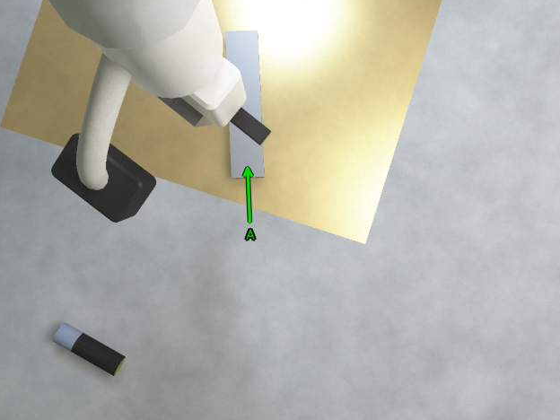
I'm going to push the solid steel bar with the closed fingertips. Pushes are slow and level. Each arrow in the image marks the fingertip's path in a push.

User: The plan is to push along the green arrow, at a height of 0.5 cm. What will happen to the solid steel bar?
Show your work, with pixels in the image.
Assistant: The push goes from (249, 221) to (247, 168).
In the image, it goes mostly up.
The center of mass is at (245, 104).
The push's line passes through the center of mass.
Pushing up, through the center of mass, slides it with almost no turn.
Answer: It slides along with almost no turn.
